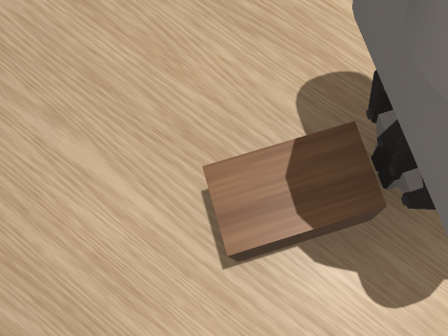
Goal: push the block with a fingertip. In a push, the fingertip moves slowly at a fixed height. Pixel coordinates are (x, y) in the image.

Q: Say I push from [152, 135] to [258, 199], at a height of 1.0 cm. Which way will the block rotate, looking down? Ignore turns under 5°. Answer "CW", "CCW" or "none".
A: CCW
